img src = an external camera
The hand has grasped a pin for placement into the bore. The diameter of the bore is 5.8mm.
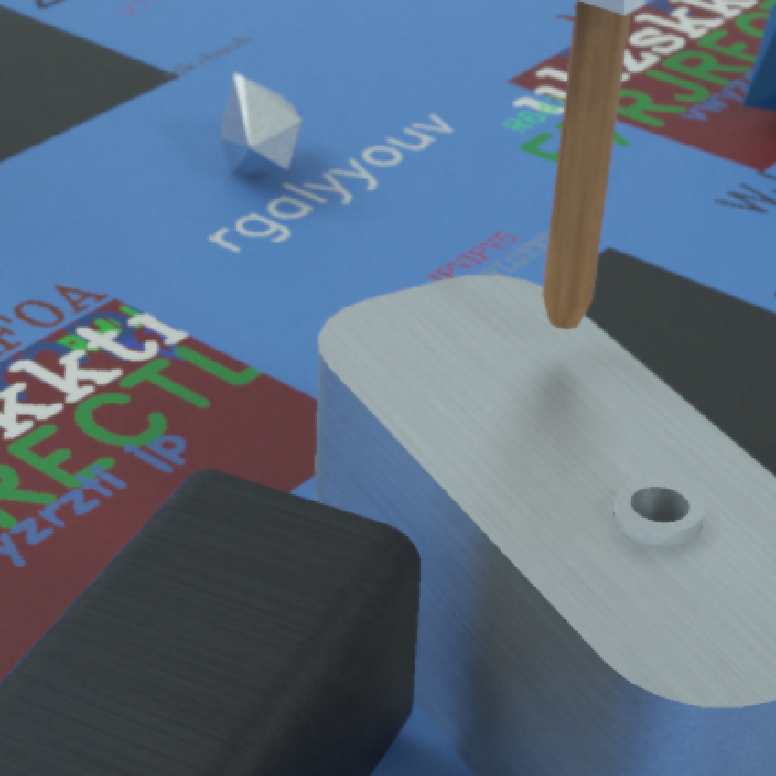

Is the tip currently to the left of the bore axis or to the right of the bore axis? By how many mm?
left, 12.0 mm

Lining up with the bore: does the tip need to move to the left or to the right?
right

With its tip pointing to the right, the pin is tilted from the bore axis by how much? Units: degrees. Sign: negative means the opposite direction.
-1

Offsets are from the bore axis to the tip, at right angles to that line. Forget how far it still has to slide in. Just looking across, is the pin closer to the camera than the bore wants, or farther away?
farther away

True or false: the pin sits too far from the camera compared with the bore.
True

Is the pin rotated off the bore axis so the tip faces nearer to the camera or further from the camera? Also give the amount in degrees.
nearer, 2 deg

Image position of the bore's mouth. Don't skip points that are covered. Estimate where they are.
[660, 504]

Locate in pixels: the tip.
[564, 321]

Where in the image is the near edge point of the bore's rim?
[658, 521]

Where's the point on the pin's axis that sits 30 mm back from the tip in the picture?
[595, 72]

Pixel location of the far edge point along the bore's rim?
[661, 487]

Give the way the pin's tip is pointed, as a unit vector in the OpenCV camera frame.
[0.01, 0.84, 0.54]

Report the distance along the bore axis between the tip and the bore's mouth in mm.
1.9 mm

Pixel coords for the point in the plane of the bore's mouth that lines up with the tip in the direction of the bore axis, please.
[562, 335]

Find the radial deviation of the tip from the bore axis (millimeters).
31.4 mm
